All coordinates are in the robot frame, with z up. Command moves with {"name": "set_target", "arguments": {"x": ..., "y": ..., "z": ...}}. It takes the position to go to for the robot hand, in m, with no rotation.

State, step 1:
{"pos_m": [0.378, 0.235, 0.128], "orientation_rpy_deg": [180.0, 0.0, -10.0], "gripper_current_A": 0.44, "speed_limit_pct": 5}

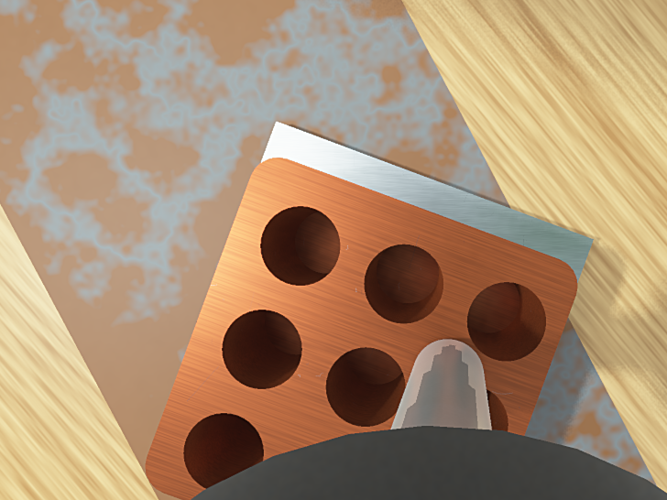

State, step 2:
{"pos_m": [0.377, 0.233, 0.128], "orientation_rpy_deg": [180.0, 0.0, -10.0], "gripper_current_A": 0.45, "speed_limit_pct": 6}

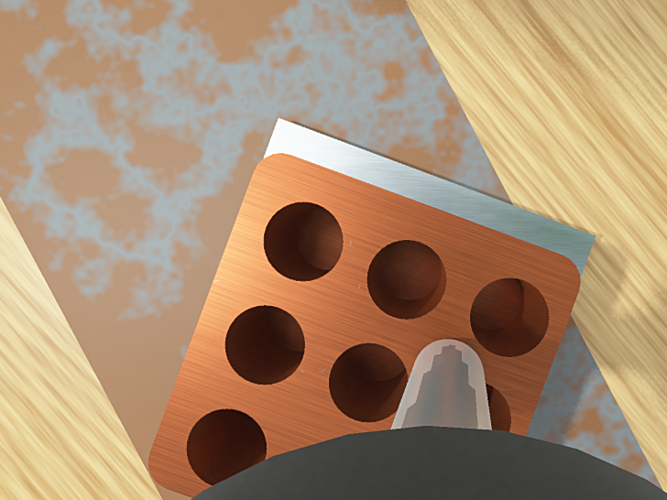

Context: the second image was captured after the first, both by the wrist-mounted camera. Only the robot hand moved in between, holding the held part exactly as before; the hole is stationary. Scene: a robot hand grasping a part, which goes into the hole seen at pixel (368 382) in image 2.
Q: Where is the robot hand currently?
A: [0.377, 0.233, 0.128]

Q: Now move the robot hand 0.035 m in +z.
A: {"name": "set_target", "arguments": {"x": 0.377, "y": 0.233, "z": 0.163}}
